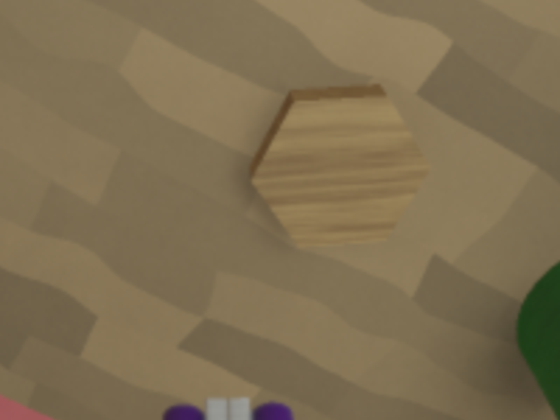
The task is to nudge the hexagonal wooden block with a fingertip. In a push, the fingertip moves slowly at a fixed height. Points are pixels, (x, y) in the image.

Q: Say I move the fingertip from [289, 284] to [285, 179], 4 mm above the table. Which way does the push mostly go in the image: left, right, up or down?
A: up

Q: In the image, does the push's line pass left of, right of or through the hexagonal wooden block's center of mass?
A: Left of it

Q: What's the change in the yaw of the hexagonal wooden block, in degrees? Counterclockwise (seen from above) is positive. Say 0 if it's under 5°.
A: -28
